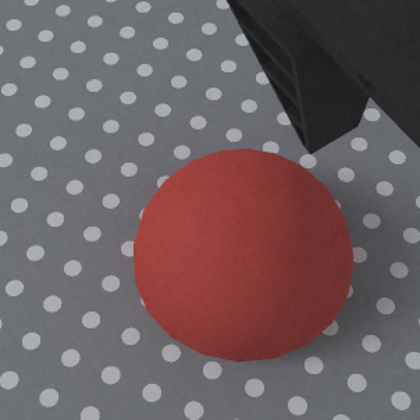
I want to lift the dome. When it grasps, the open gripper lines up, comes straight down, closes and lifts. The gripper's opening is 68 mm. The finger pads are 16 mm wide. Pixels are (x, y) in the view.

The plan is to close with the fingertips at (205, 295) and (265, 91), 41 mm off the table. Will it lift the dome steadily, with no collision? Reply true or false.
false
